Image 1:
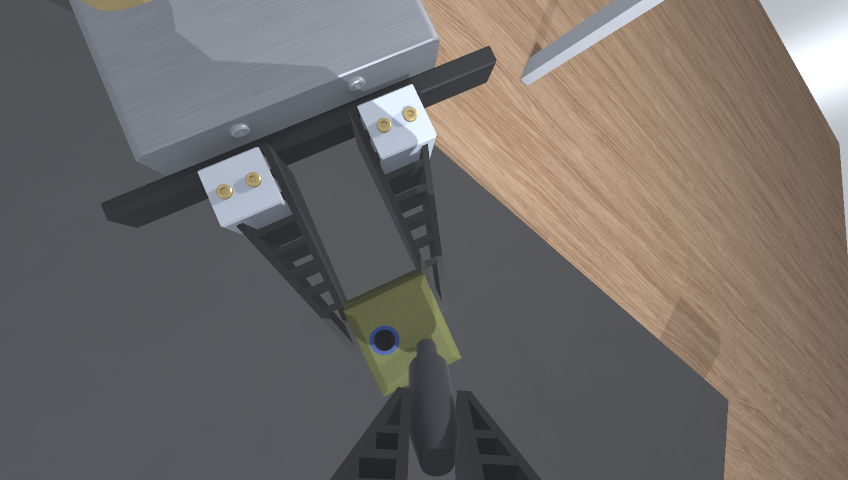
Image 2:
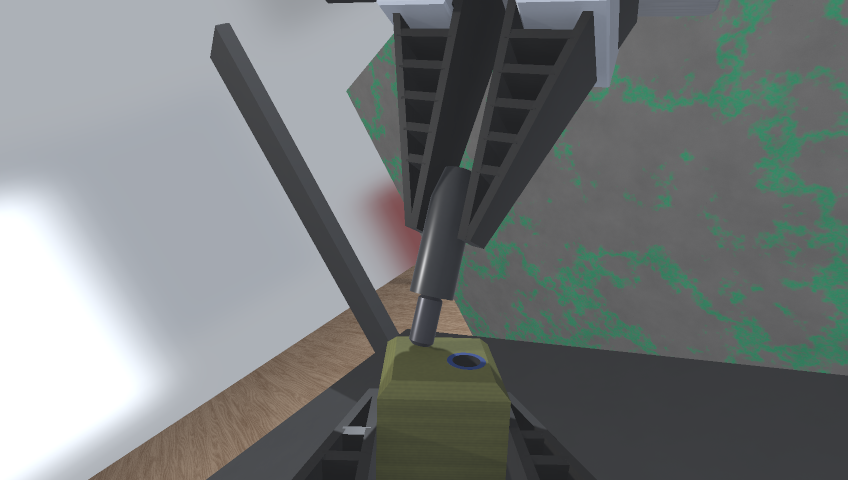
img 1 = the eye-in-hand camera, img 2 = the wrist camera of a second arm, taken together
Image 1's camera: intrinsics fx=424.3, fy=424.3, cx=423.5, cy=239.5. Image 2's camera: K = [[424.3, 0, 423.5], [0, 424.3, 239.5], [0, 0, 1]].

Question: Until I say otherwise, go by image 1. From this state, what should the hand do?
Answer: Swing the gripped barrel plug's tail end 9.9° right and 13.3° to the near side, pivoting on its tip. Shift the gripped barrel plug 9.9 mm left and 5.4 mm to the near side. Then push it straight in.
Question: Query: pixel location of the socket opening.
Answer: (384, 340)
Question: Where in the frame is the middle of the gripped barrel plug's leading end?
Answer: (426, 346)
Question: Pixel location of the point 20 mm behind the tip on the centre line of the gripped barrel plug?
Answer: (430, 393)
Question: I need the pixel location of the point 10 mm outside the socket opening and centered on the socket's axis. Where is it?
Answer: (386, 350)
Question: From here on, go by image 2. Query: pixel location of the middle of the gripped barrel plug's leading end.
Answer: (420, 344)
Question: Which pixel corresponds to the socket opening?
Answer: (466, 360)
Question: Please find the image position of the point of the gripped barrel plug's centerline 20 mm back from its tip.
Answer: (440, 255)
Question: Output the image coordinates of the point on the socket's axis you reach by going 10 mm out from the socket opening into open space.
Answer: (468, 314)
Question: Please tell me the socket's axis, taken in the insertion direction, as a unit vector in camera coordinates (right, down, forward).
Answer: [-0.03, 0.99, 0.15]
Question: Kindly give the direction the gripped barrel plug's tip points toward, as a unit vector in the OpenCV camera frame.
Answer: [-0.22, 0.97, -0.07]
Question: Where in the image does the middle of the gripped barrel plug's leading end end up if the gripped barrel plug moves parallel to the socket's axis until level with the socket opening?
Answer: (420, 347)
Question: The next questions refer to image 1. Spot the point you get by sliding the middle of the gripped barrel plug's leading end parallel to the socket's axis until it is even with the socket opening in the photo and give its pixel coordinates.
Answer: (425, 345)
